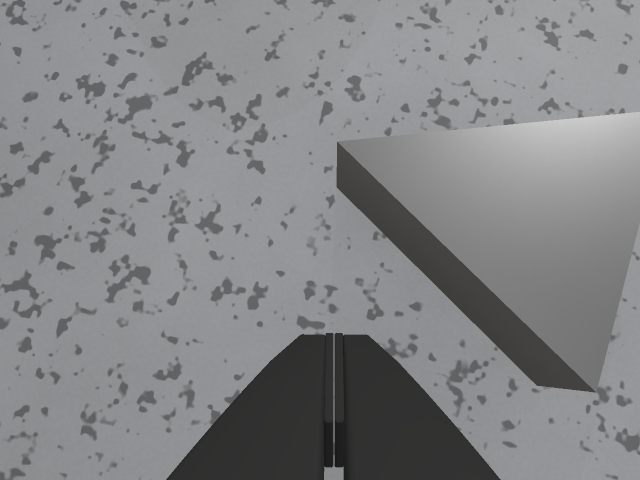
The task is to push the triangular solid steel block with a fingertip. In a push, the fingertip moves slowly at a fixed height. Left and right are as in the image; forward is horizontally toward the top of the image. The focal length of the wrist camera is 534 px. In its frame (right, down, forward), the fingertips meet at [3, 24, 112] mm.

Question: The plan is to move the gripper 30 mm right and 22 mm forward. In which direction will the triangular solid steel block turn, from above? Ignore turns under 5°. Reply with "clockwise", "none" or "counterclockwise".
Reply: none
